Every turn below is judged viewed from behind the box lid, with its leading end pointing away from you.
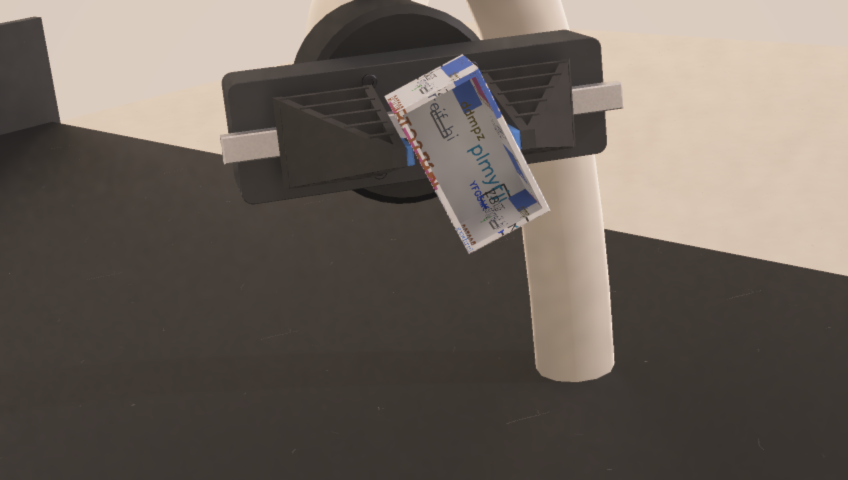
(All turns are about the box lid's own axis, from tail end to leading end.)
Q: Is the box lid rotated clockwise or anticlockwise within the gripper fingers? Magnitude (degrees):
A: 21.8° clockwise
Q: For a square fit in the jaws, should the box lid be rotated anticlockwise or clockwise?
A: anticlockwise
